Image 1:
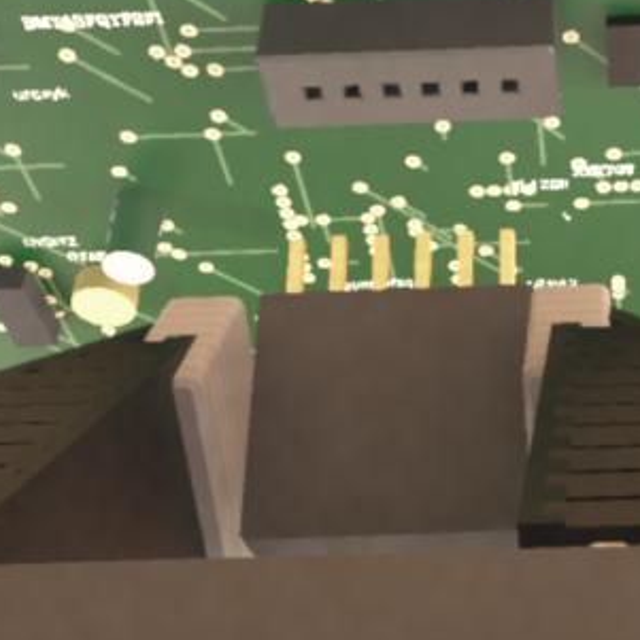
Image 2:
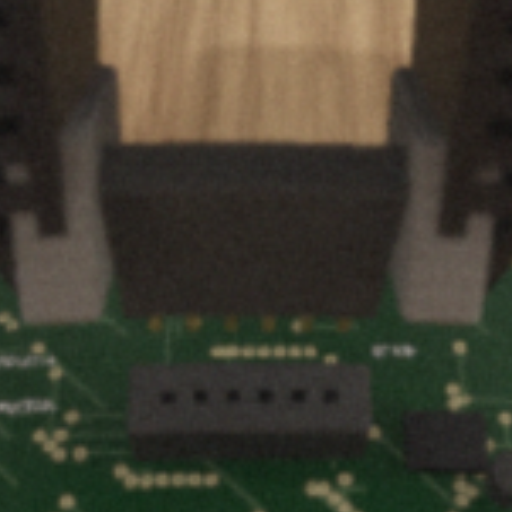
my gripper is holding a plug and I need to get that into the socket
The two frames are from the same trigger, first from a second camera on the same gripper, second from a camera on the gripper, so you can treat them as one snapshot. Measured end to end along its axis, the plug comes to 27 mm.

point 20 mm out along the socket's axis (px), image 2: (249, 290)
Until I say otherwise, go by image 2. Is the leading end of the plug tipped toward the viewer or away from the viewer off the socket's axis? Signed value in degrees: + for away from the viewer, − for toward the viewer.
+7.3
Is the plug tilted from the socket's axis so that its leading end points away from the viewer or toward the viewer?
away
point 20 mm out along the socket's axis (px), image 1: (397, 266)
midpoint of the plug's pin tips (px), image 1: (402, 237)
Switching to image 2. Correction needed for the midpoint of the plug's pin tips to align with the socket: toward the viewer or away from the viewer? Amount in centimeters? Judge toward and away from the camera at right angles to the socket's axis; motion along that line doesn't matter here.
0.12 cm away
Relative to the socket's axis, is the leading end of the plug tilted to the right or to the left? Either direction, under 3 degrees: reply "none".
none
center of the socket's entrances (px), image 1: (410, 91)
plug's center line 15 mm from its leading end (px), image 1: (397, 397)
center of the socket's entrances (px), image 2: (249, 395)
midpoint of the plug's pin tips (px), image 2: (249, 325)
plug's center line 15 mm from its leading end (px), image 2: (251, 247)
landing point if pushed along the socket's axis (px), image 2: (249, 404)
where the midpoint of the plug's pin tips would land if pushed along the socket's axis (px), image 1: (412, 100)
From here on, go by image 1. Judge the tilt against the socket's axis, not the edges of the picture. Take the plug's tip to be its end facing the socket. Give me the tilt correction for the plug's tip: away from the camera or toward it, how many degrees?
Away from the camera, 7.1°
